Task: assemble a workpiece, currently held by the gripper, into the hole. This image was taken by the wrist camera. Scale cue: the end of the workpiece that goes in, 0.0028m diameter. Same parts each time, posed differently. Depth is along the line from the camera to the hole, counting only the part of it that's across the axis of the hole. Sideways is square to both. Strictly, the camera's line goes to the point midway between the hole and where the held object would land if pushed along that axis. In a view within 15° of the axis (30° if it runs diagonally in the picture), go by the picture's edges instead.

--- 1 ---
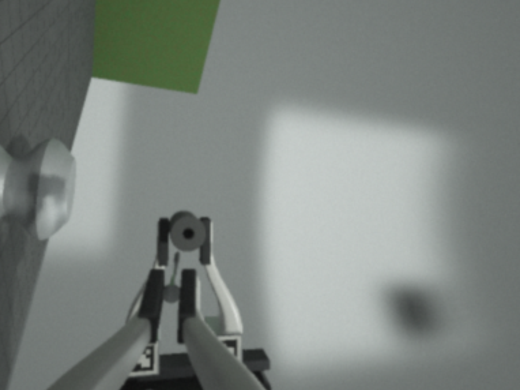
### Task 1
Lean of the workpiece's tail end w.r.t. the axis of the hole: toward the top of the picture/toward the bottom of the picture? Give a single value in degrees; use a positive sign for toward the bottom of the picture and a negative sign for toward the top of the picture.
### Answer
8.3
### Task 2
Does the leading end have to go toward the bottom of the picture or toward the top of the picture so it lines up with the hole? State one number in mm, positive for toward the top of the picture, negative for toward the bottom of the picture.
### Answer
6
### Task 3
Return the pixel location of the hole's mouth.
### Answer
(188, 233)

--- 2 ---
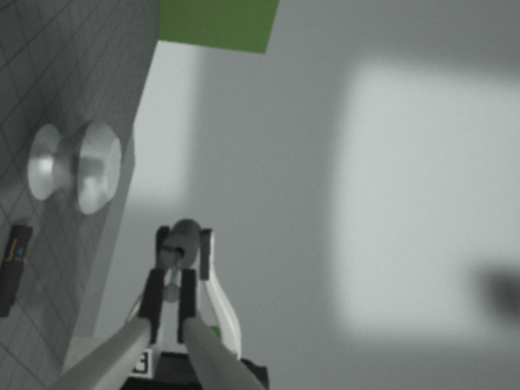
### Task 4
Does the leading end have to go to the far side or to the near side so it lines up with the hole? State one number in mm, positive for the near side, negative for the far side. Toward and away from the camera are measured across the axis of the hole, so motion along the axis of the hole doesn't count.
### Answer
-1
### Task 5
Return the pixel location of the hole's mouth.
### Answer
(178, 252)

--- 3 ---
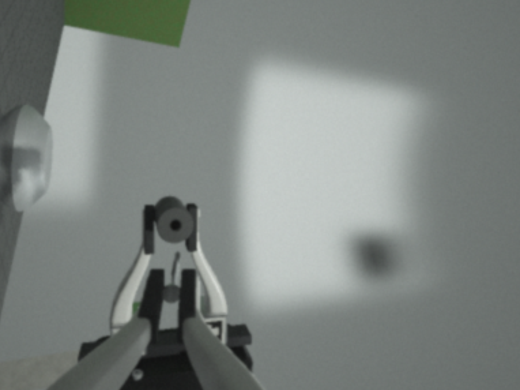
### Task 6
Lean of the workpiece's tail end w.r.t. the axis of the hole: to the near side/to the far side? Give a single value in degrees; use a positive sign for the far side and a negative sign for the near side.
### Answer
-3.7
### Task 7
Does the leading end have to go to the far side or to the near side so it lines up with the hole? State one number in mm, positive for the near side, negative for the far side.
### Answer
10
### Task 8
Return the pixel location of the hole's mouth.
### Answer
(175, 225)

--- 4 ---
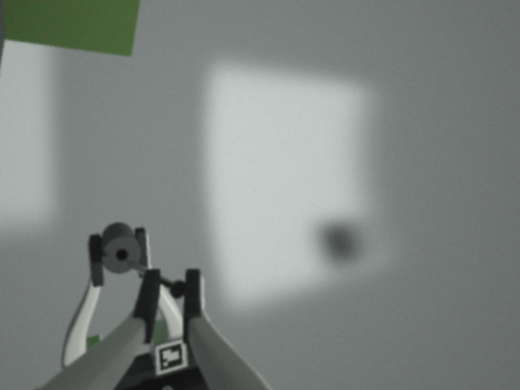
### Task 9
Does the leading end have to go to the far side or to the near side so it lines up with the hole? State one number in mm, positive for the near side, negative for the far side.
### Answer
1
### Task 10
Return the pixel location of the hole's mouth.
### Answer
(121, 255)

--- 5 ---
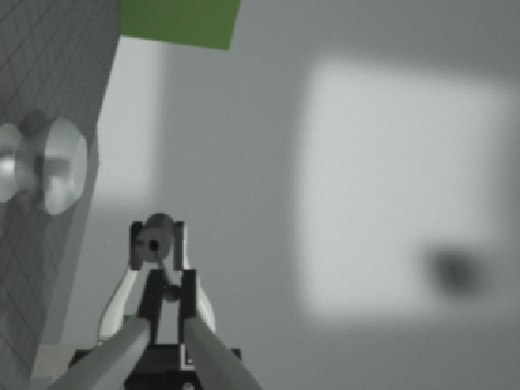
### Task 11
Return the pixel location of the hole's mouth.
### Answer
(152, 245)
